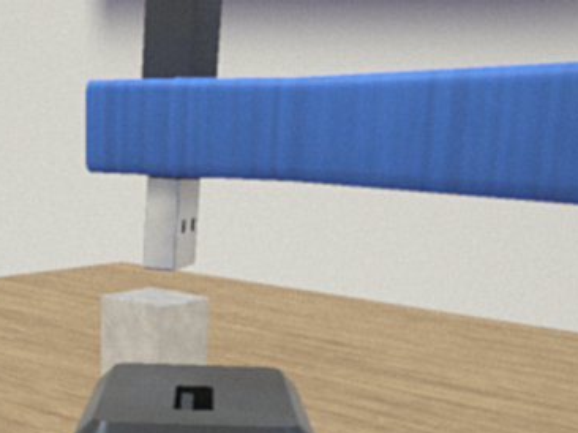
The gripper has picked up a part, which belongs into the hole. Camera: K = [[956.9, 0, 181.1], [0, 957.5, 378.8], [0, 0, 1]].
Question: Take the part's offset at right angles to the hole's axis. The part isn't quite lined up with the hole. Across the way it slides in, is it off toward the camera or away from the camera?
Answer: away

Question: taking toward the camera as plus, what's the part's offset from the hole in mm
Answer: -11.3 mm

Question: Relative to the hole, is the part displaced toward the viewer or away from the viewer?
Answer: Away from the viewer

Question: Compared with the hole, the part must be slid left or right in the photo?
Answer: Right

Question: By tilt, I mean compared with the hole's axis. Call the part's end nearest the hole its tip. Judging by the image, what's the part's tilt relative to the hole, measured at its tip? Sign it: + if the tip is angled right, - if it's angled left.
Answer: -2°
